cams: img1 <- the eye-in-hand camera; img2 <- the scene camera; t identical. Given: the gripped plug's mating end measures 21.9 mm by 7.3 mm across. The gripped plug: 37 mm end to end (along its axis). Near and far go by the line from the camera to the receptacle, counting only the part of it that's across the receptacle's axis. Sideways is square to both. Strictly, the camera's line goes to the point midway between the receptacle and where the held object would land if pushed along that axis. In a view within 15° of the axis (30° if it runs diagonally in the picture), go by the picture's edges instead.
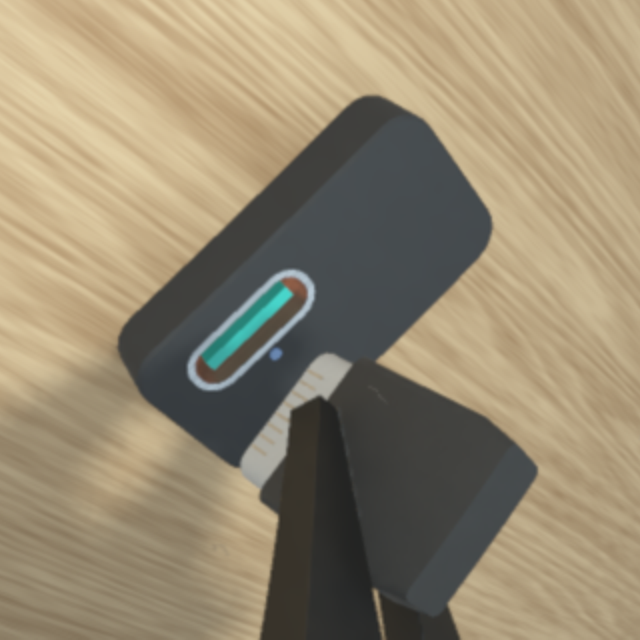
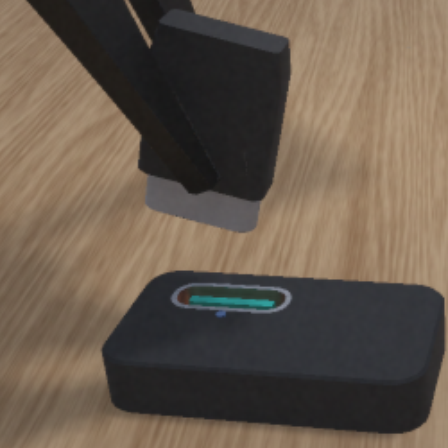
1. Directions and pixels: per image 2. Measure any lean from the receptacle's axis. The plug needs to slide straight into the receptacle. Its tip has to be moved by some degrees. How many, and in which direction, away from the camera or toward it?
5 degrees, toward the camera.

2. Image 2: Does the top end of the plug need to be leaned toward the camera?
No

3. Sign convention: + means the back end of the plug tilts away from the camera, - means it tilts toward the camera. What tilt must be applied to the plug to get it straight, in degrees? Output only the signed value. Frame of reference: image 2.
+5

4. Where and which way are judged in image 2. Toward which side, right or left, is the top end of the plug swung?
right

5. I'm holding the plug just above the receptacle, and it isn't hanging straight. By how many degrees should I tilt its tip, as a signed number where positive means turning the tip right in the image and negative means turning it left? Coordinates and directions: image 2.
13°

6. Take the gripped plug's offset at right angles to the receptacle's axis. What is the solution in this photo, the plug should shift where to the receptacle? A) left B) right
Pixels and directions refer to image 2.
B

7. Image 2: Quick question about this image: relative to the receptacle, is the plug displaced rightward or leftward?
It's displaced leftward.
